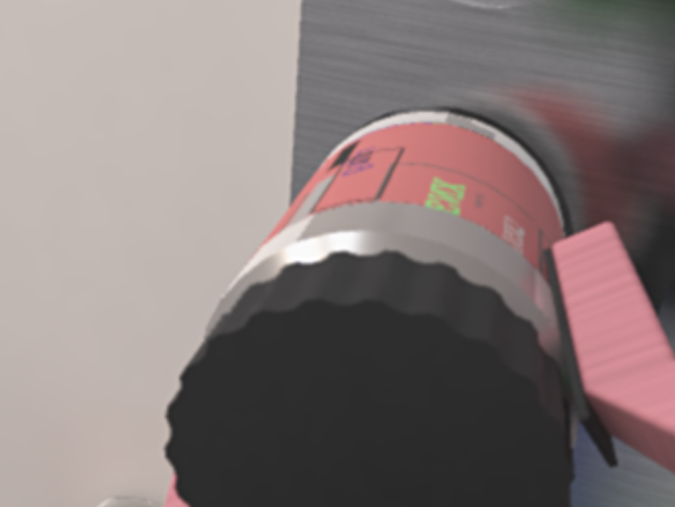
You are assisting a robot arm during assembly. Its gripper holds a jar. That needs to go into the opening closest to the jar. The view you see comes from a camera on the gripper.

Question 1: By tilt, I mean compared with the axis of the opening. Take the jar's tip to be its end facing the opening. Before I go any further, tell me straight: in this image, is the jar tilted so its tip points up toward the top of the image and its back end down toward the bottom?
Yes
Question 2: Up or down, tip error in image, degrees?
Up 5.7°
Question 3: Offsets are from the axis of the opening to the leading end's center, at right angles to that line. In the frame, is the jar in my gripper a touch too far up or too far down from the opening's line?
up
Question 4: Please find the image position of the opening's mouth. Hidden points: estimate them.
[435, 250]
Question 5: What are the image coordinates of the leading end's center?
[430, 242]
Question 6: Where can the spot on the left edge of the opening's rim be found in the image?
[310, 236]
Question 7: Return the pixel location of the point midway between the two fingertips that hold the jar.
[397, 339]
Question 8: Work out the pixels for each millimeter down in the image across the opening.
4.8
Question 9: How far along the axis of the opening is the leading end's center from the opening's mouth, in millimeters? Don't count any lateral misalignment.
7.1 mm
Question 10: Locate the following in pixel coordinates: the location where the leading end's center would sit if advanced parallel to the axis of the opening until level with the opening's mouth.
[441, 232]
